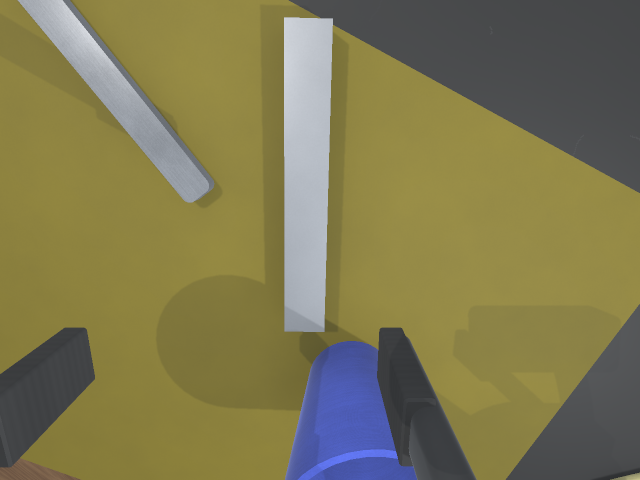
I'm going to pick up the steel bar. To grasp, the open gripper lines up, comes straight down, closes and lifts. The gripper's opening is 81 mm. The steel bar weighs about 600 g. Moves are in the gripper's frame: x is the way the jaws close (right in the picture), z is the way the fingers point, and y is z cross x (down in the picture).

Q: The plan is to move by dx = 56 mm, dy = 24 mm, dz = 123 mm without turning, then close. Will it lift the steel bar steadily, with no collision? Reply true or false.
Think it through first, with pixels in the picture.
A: Open fingertips: (304, 279) and (432, 279)
Their height above the table: 3 mm
Way in: a finger hits the steel bar at (302, 300).
Answer: false

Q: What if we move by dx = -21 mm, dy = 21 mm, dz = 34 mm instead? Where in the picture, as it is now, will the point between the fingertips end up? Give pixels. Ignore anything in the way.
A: (204, 352)

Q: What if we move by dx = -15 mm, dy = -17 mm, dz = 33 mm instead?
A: (210, 261)

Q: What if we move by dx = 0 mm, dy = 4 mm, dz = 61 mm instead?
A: (265, 285)

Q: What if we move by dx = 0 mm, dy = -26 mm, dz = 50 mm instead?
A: (259, 226)

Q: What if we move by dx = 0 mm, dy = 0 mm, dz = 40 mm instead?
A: (257, 296)

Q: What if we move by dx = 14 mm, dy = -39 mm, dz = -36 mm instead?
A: (259, 260)

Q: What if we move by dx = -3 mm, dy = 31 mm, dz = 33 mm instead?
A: (250, 378)

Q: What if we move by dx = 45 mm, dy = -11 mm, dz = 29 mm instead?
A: (378, 281)
